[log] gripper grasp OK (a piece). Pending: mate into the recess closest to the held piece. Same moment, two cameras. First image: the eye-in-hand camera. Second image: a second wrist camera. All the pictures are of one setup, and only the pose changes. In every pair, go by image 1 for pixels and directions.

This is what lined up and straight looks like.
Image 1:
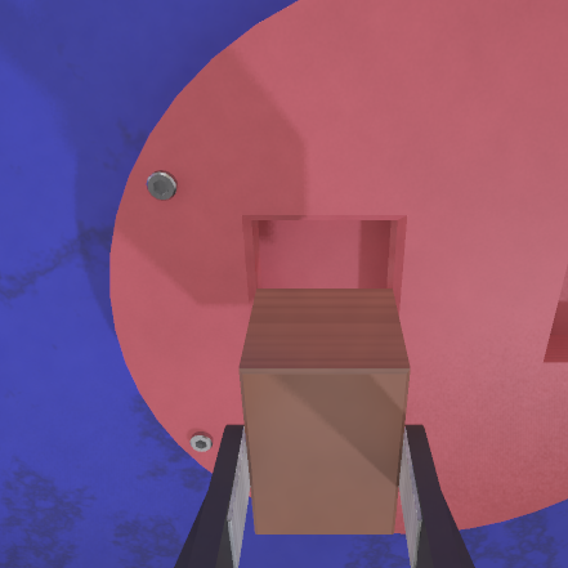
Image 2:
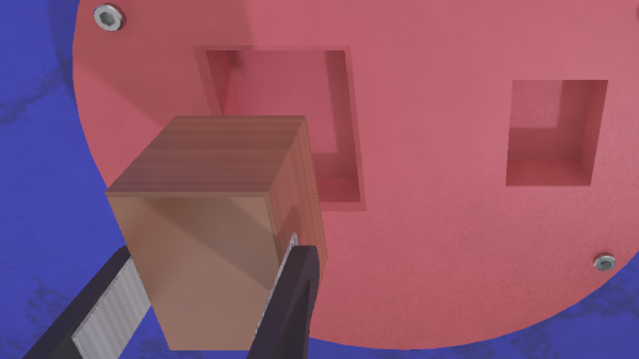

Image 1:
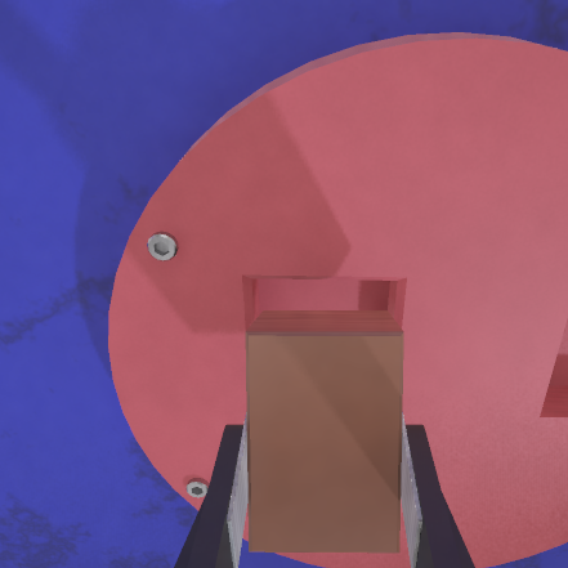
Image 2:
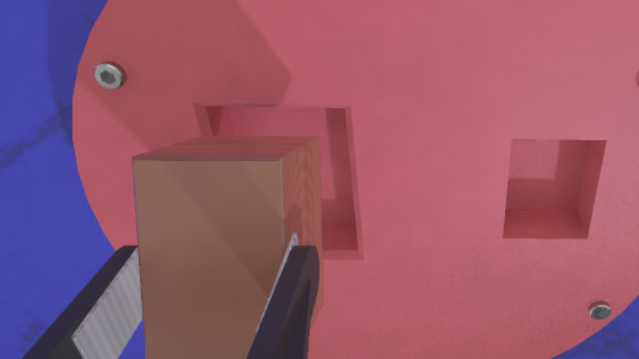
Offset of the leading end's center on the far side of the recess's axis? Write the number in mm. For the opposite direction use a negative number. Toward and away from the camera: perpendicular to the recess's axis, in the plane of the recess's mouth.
-4.6

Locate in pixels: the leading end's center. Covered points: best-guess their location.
[325, 398]

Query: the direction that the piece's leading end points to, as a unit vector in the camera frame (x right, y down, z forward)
[0.01, -0.12, 0.99]
